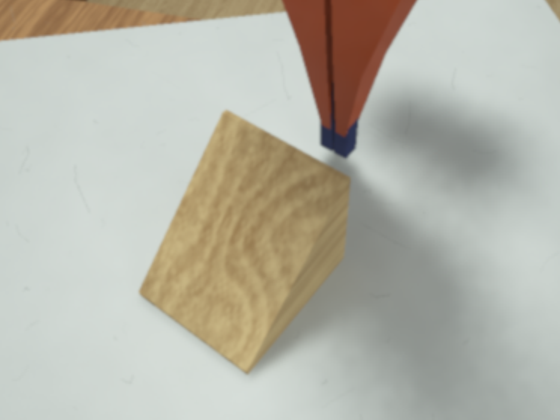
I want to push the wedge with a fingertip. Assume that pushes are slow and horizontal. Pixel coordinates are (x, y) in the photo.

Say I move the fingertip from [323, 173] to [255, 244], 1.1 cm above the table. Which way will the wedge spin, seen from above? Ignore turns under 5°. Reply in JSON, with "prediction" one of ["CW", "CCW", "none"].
{"prediction": "none"}
